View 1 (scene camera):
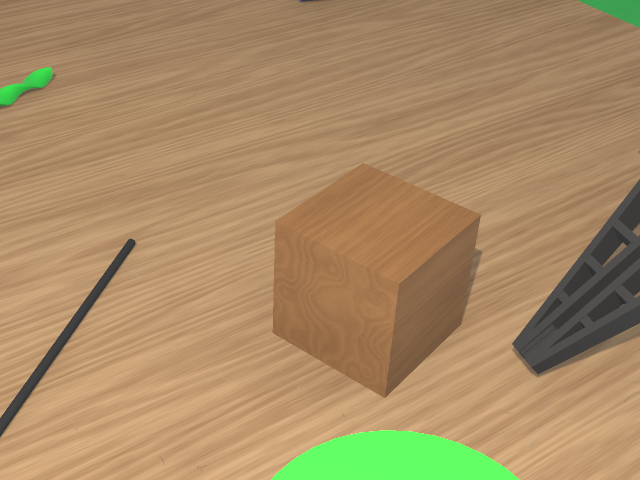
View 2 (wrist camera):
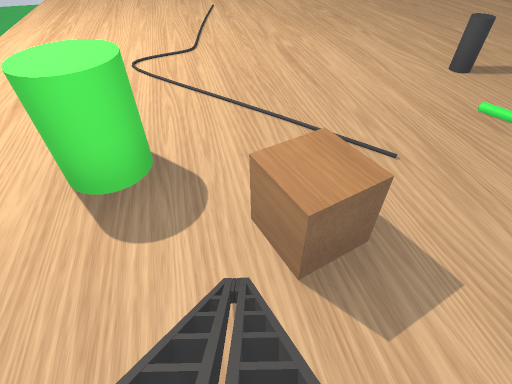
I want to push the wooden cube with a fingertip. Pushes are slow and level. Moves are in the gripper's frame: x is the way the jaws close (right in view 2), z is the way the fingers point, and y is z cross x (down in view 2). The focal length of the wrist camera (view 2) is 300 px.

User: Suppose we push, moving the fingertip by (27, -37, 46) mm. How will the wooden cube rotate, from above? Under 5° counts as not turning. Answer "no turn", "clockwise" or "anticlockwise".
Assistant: clockwise

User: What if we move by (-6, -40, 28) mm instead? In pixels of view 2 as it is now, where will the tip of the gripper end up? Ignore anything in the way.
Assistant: (227, 199)

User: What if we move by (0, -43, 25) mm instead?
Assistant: (237, 194)
